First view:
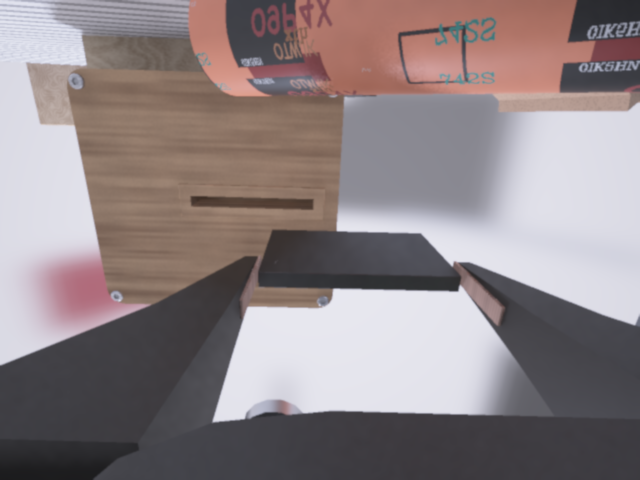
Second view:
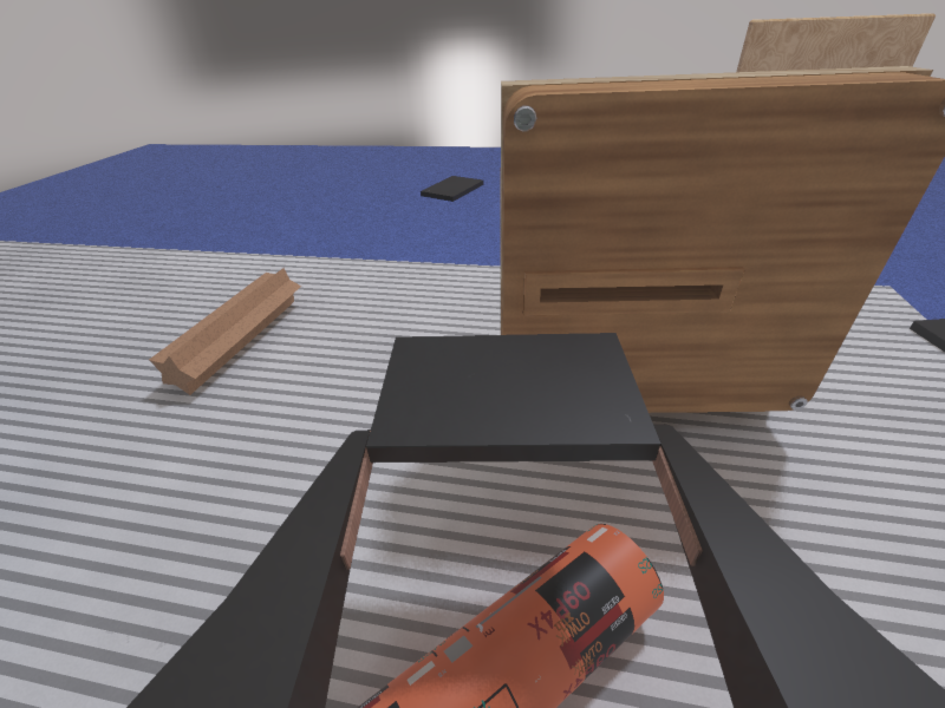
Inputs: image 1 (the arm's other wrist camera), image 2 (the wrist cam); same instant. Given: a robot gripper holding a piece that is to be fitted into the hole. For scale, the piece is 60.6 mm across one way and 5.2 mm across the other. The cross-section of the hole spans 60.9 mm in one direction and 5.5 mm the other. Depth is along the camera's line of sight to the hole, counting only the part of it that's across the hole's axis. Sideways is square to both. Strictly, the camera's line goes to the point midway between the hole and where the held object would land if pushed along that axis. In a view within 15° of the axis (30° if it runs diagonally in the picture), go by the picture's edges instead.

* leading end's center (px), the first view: (346, 237)
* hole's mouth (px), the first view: (252, 202)
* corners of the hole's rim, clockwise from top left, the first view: (190, 195), (313, 199), (313, 210), (191, 206)
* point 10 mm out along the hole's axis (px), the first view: (248, 208)
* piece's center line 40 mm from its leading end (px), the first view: (359, 281)
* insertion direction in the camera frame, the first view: [0.00, -0.35, 0.94]
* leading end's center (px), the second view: (504, 342)
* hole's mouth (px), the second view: (630, 293)
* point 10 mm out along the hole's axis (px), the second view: (637, 309)
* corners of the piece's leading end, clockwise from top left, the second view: (395, 336), (615, 332), (613, 347), (398, 351)
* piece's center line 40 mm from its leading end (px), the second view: (511, 452)
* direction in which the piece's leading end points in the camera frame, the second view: [0.02, -0.60, 0.80]
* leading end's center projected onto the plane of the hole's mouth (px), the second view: (501, 284)
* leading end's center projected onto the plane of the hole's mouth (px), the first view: (339, 214)

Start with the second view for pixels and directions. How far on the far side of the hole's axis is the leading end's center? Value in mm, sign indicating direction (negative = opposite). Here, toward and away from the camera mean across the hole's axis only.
-18.6

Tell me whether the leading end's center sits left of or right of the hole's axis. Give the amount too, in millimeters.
left, 40.0 mm

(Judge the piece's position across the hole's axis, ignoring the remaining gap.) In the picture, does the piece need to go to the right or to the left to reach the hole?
It needs to go to the right.

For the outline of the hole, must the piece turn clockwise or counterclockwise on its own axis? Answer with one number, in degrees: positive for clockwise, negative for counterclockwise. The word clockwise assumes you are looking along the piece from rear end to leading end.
0

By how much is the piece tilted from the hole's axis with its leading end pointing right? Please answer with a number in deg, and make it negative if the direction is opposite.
0

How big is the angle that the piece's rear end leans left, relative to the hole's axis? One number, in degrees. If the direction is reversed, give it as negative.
0

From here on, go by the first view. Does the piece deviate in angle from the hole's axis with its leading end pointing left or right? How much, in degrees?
0 degrees

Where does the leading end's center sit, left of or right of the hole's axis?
right

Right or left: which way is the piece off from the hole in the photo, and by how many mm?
Right, 43.7 mm
